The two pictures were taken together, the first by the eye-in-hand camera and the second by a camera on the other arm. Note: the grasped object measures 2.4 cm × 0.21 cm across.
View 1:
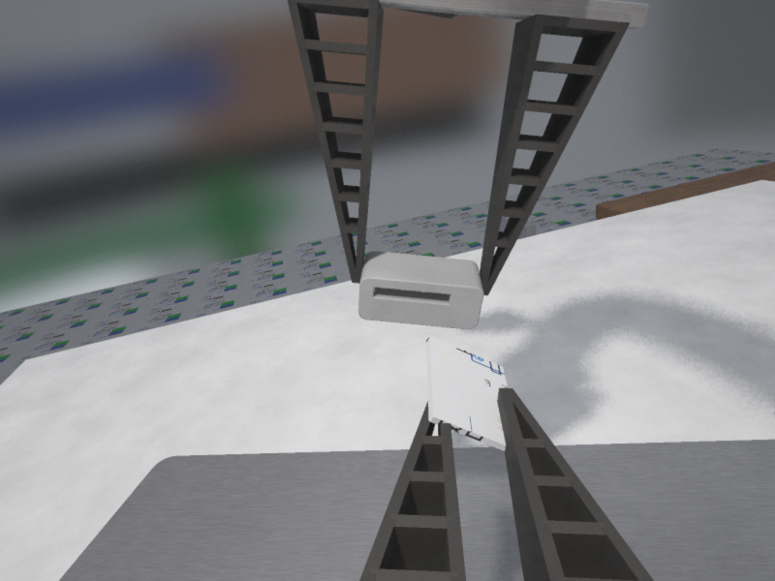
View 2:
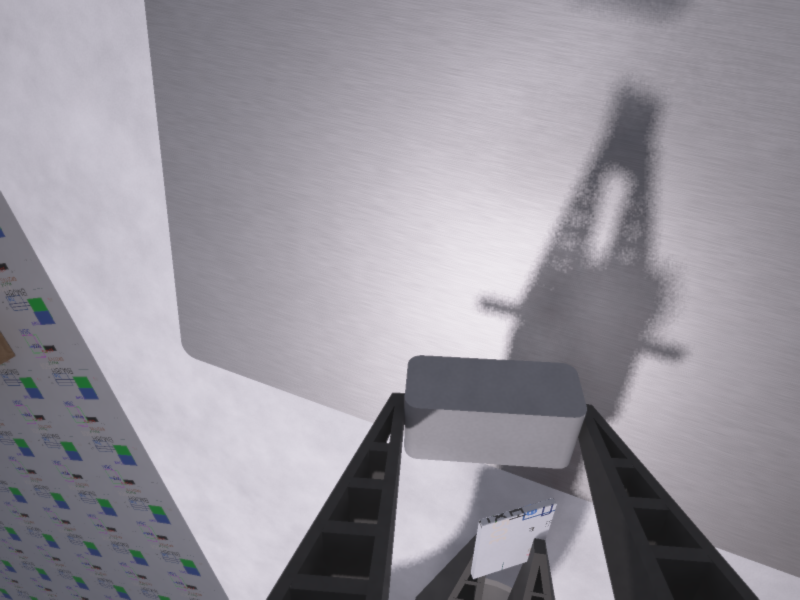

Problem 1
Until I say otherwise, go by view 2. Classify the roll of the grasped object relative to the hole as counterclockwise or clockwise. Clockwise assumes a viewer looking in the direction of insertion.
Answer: clockwise
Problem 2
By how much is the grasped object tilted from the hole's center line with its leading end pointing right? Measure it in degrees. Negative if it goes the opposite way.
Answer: -1
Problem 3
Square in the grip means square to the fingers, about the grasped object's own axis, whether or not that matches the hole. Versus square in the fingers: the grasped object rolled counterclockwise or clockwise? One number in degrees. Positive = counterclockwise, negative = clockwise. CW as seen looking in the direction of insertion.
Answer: -27
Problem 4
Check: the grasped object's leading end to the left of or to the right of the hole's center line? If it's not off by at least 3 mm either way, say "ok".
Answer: right
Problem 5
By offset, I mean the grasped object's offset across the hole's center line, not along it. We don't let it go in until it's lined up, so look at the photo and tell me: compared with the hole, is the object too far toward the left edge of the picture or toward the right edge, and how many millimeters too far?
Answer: Toward the right edge, 15 mm
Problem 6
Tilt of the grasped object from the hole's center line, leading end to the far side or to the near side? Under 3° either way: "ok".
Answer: ok
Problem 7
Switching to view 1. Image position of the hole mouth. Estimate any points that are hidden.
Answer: [411, 296]
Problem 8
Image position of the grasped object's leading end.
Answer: [464, 353]
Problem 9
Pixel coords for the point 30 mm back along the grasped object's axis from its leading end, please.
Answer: [475, 430]
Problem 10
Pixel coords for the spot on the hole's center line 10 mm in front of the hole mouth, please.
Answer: [411, 312]
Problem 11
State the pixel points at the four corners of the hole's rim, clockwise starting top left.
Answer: [374, 287], [450, 295], [448, 304], [373, 297]
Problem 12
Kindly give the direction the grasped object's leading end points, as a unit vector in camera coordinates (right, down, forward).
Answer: [0.05, -0.50, 0.87]
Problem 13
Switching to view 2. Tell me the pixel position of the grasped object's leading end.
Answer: [518, 511]
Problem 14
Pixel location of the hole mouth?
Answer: [473, 444]
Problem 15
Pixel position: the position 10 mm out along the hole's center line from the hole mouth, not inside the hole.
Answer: [470, 467]
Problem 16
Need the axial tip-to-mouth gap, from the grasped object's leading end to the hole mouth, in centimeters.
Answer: 2.9 cm
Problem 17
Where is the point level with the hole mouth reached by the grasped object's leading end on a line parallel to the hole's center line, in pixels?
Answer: [534, 449]
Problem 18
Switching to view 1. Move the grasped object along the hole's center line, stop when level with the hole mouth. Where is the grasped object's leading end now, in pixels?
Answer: [457, 299]
